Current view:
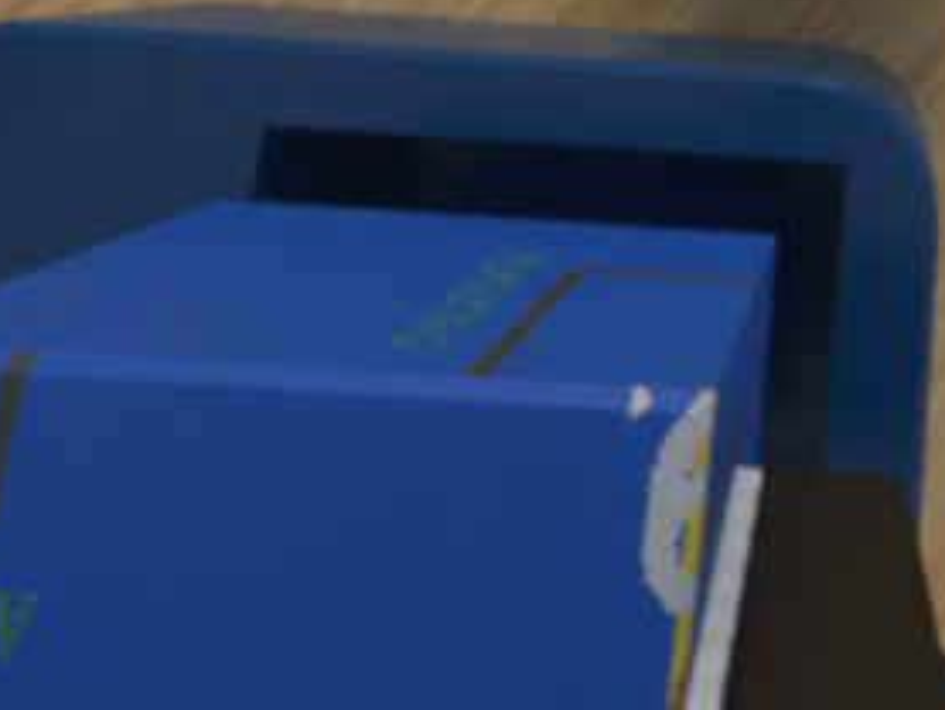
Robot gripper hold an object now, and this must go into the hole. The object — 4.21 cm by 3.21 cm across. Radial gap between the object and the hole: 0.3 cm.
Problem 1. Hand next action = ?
It's lined up and straight, so slide it straight in.

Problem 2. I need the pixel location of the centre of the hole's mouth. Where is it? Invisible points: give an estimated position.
(524, 399)

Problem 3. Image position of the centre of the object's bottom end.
(469, 451)

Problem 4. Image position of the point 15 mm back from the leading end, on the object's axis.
(379, 559)

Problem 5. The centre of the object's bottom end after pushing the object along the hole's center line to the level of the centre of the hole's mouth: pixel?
(498, 415)

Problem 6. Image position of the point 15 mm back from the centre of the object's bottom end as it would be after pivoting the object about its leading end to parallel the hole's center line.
(379, 560)

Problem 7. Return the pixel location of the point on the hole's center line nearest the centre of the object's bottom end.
(496, 433)
